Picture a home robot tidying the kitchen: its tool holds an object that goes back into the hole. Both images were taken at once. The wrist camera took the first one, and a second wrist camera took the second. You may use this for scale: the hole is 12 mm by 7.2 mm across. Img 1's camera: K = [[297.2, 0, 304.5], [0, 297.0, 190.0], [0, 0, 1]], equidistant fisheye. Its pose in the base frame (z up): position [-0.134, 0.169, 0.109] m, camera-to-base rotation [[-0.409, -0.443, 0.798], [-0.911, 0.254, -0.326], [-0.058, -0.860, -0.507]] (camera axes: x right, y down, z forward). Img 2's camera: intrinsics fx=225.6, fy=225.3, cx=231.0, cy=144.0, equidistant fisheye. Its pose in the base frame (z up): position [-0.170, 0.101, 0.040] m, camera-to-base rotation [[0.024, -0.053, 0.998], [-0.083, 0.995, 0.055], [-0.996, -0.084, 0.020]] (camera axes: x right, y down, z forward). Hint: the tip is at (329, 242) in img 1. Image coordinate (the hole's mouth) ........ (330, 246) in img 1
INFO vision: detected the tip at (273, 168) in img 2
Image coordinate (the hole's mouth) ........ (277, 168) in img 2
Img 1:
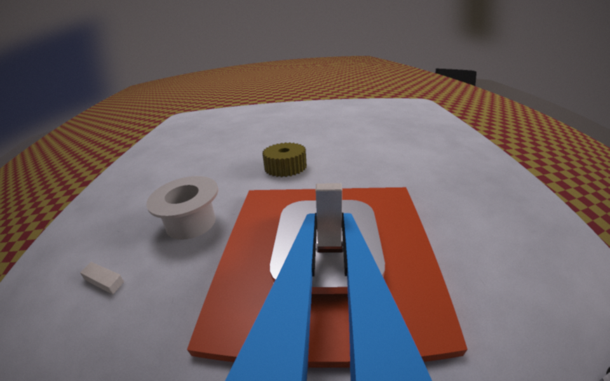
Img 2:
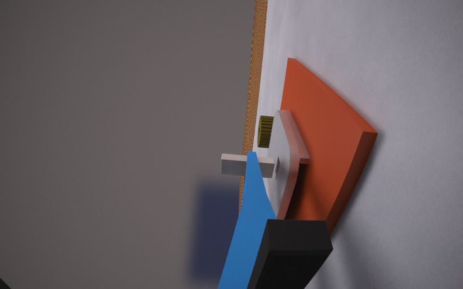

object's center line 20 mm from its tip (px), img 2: (239, 165)

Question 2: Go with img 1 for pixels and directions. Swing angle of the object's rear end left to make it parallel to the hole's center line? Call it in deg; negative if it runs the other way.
0

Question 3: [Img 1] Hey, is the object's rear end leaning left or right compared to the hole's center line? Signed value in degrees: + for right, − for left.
0
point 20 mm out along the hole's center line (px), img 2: (243, 165)
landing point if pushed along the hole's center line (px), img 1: (329, 246)
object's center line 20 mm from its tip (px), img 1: (329, 207)
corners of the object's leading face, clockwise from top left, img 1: (318, 239), (340, 239), (340, 246), (318, 246)
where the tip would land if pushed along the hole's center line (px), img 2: (277, 168)
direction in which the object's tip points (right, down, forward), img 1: [0.06, 0.86, 0.51]
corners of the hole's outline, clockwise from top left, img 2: (278, 156), (279, 163), (276, 179), (274, 172)

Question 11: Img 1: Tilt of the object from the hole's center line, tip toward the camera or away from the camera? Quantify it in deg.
0°

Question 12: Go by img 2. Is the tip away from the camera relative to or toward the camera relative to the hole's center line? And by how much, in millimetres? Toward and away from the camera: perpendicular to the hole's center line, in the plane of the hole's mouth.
0.4 mm away
